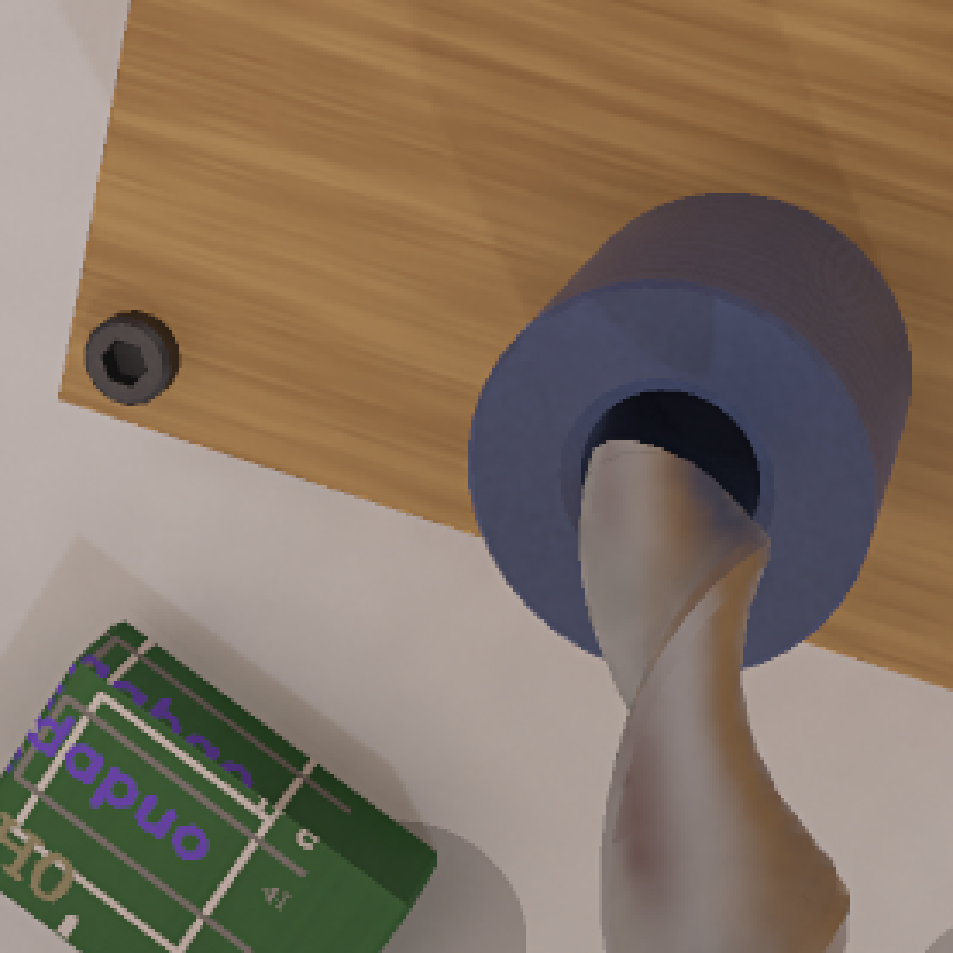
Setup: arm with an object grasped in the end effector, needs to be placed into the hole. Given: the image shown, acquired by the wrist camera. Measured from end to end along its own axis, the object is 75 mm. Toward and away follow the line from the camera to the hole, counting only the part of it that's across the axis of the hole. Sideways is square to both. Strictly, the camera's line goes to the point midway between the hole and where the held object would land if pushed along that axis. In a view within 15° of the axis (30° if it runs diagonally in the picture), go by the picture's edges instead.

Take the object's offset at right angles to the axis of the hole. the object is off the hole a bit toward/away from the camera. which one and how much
toward, 3.3 mm

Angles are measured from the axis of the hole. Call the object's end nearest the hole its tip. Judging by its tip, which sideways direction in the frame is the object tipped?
Left

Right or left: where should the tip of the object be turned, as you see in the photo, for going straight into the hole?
right

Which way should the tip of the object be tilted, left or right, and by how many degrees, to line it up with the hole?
Right, 19 degrees
